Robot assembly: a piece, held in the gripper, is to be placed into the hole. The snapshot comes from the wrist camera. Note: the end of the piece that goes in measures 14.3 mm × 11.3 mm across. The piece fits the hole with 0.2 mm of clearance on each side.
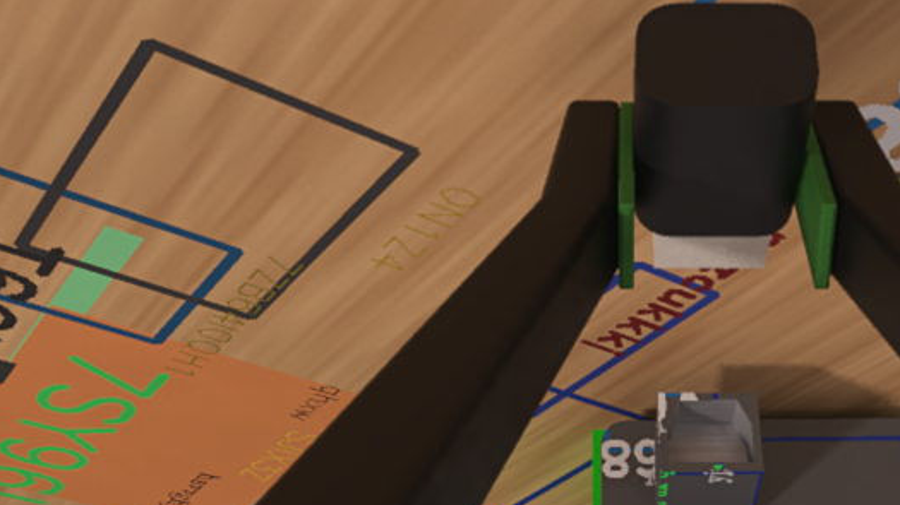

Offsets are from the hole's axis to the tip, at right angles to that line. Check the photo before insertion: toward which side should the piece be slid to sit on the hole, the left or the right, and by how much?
The right, 4 mm
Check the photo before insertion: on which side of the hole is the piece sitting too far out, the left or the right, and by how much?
The left, 4 mm
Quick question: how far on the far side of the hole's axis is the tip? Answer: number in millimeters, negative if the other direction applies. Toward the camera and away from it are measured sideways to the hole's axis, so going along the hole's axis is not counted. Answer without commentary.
-2
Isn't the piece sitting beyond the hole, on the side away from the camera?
No
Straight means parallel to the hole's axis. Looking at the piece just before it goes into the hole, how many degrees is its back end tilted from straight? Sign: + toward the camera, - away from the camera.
+4°
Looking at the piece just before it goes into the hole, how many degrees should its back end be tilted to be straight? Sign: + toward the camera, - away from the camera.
-4°
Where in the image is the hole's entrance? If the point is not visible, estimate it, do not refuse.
[709, 430]
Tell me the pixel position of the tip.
[707, 231]
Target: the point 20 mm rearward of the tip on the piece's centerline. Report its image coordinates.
[716, 144]
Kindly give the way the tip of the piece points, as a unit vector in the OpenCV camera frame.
[0.00, 0.56, 0.83]
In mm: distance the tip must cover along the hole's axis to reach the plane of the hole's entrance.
63 mm
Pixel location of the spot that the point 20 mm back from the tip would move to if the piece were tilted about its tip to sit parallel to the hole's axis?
[718, 135]
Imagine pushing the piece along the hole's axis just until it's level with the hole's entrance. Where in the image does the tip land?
[683, 437]
